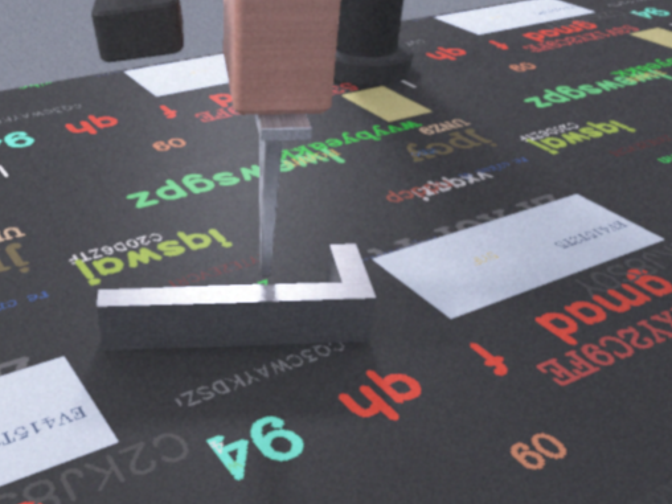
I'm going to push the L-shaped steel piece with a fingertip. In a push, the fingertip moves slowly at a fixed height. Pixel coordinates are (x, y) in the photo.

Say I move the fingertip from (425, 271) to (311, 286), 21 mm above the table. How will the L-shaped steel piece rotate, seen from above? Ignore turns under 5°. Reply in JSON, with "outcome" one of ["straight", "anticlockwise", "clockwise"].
{"outcome": "straight"}
